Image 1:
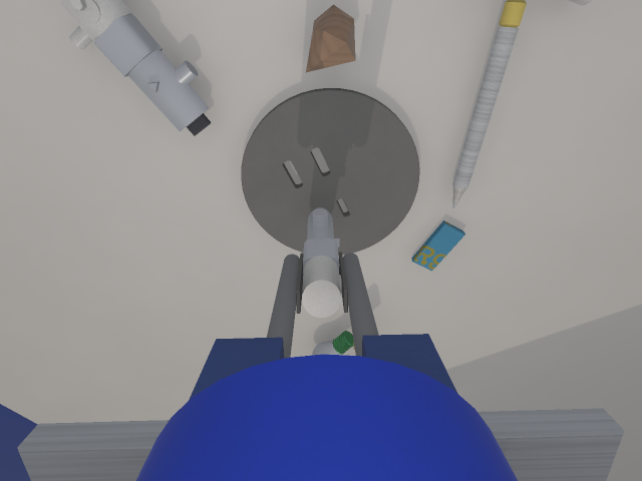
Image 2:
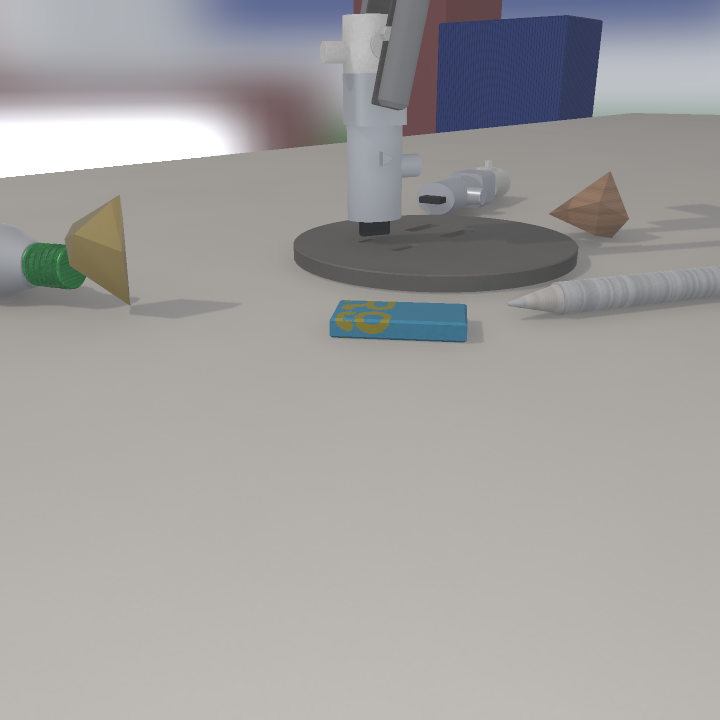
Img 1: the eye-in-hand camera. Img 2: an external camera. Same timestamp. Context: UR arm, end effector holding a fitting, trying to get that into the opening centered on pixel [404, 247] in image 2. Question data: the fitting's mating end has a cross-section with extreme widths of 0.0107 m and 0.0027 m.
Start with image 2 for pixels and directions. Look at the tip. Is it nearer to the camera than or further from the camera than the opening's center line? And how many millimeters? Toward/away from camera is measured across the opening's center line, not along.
Further, 10 mm
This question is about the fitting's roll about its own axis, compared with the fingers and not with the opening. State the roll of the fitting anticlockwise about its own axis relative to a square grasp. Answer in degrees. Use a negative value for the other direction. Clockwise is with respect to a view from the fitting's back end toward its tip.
-1
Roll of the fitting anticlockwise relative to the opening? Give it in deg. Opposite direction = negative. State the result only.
-25
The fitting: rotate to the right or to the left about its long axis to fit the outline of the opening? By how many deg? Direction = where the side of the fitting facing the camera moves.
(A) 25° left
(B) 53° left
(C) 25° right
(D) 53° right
C
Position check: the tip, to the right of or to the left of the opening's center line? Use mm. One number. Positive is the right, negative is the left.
-10
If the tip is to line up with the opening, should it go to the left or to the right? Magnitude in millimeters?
Right, 10 mm
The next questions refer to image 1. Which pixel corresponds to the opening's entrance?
(343, 208)
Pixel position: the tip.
(320, 217)
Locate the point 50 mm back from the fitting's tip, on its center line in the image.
(321, 273)
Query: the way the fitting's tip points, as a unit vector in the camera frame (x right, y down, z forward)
[-0.02, -0.54, 0.84]
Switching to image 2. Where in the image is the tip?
(374, 234)
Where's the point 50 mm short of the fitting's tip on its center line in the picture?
(374, 75)
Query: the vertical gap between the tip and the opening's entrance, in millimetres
2 mm
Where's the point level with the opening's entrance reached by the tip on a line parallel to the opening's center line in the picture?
(374, 240)
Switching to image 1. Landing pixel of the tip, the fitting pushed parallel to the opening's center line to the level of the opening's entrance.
(320, 215)
